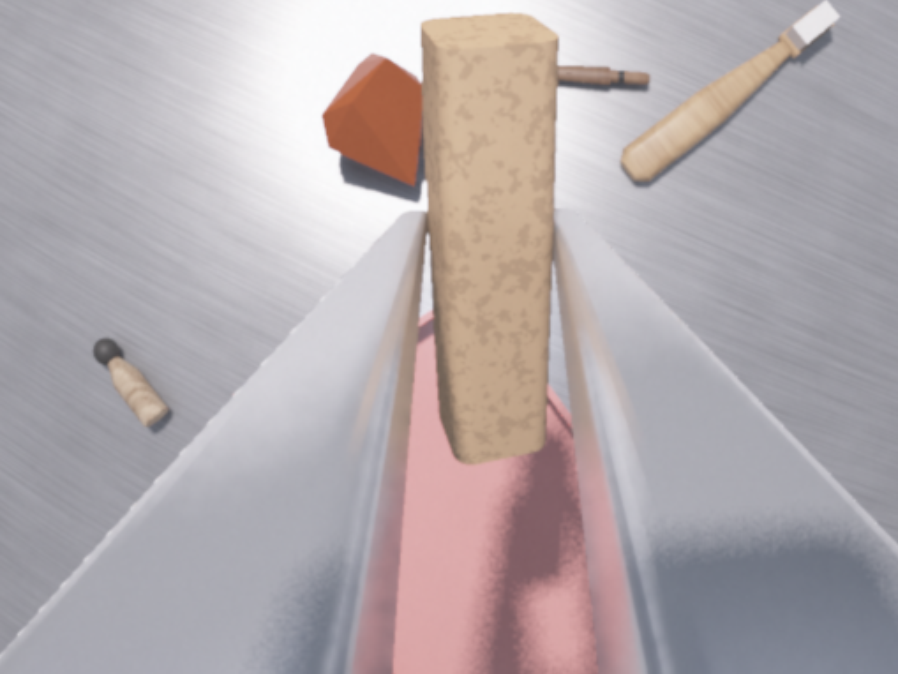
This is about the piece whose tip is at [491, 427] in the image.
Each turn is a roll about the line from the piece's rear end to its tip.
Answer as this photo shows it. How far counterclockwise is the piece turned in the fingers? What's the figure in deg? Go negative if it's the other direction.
16
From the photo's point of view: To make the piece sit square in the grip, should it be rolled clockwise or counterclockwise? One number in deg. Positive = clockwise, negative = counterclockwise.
16
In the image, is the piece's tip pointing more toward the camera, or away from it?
Away
